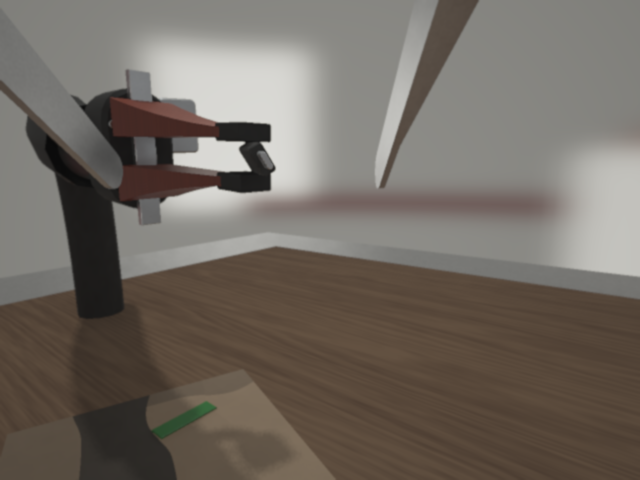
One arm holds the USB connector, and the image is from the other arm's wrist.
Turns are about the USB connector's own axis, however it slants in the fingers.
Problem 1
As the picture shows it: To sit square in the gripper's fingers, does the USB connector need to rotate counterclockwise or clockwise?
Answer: clockwise

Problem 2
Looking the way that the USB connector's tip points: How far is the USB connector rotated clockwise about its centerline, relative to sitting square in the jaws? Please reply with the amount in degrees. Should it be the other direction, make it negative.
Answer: 32

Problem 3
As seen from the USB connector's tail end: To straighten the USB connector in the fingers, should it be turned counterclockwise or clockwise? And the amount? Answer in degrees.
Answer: counterclockwise, 32°

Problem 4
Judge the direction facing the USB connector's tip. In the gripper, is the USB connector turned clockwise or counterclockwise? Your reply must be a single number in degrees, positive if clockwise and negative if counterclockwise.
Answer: -32
